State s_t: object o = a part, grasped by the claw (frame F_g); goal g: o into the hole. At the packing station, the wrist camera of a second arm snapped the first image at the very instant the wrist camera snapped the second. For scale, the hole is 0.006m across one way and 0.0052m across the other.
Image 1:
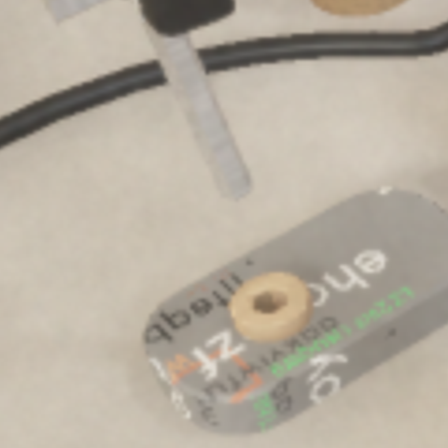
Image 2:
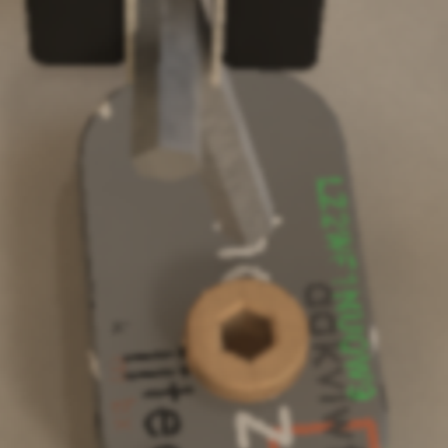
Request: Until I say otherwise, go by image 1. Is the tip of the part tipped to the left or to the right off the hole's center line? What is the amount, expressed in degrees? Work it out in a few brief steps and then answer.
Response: Tip at (238, 191)
20 mm back along its center line: (185, 73)
If it were straight, that would be at (204, 78)
The difference has a component of 17.2 px to the left
At about 7.45 px/mm, that's 17.2 / 7.45 = 2.3 mm
Its top leans asin(2.3 / 20) = 7° that way, so its tip points to the right
Final answer: Right, 7°
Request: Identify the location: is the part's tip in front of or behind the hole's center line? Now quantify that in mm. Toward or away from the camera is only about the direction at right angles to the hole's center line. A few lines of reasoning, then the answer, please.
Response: Image 1: tip at (238, 191), hole at (269, 298)
Image 2: tip at (248, 222), hole at (246, 331)
Let g be the gap along the axis, d the offset away from image 1's camera, and s the offset to the right in image 1
s ≈ 0.0 mm
In image 1 it looks 16.1 mm out along the axis: 0.75 g + 0.67 d = 16.1
In image 2 it looks 0.1 mm across the axis (right is positive): -0.97 d + 0.26 s = 0.1
Solving: g = 21.6 mm, d = -0.1 mm
Final answer: In front, 0.1 mm
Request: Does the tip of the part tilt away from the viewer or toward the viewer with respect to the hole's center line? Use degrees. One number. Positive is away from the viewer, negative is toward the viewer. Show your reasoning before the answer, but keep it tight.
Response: If it were straight, the part would be seen about 52° from end-on
It's seen about 60° from end-on
Its top leans 60 - 52 = 8° away from the viewer, so its tip points toward the viewer
Final answer: -8
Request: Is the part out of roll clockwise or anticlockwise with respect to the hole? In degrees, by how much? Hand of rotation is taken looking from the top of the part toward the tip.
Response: Clockwise, 6°
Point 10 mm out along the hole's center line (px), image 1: (255, 250)
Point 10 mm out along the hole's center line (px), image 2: (247, 283)
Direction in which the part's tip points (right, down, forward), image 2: [0.17, 0.42, 0.89]
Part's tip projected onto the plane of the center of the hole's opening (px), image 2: (247, 331)
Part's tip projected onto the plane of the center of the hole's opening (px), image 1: (269, 298)
